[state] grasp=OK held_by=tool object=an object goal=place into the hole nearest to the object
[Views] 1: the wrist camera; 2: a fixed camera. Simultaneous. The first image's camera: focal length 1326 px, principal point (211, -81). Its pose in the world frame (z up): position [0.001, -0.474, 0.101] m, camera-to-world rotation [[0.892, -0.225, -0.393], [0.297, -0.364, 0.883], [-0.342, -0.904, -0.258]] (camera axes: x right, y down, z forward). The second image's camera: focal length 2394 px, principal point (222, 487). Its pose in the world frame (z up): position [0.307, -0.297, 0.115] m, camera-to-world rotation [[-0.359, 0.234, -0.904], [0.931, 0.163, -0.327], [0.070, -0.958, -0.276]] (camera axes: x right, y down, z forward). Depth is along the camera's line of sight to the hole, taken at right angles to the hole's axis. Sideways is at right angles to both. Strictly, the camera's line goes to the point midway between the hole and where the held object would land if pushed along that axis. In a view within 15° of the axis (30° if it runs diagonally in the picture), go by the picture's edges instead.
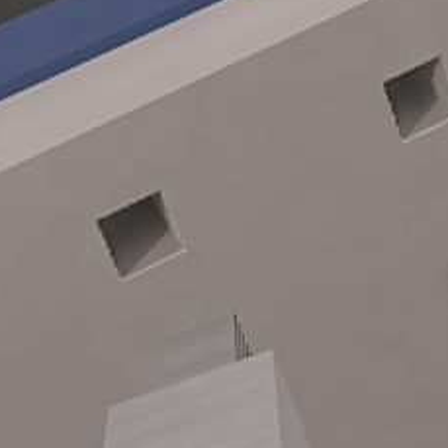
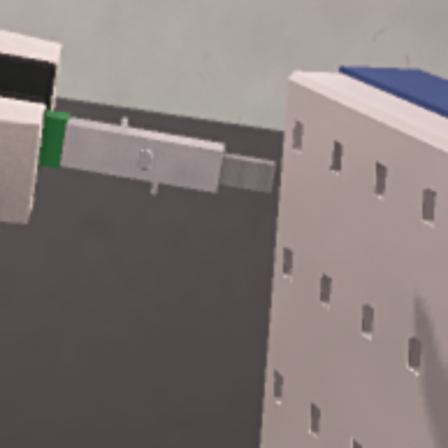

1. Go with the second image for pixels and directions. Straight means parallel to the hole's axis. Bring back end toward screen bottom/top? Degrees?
Toward screen bottom, 8.0°
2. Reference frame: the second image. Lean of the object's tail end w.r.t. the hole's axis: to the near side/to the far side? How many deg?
Far side, 14.2°
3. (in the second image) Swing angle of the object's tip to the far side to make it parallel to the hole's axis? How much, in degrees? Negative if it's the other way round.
14.2
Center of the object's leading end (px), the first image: (212, 352)
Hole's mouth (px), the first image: (141, 236)
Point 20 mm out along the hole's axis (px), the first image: (225, 378)
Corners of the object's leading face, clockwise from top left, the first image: (164, 332), (233, 307), (259, 372), (191, 396)
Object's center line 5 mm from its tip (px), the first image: (212, 398)
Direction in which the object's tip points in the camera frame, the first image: [0.00, -0.17, 0.99]
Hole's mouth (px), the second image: (380, 180)
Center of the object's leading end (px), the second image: (273, 177)
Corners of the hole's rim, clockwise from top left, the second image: (376, 162), (386, 167), (383, 198), (373, 193)
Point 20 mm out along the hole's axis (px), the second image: (254, 176)
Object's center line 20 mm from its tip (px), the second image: (142, 154)
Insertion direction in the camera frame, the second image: [0.97, 0.00, 0.26]
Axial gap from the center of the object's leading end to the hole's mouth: 17.1 mm
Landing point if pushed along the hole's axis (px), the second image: (380, 180)
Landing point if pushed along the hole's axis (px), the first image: (142, 235)
